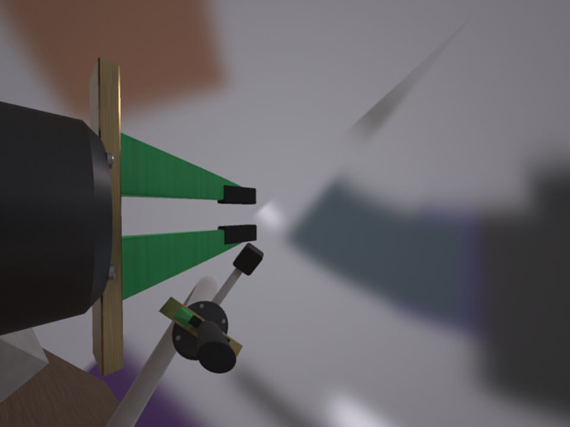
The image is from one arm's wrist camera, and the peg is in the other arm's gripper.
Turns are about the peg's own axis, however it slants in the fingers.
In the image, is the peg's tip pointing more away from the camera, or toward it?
toward

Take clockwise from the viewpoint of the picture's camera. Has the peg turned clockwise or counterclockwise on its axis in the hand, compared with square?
counterclockwise
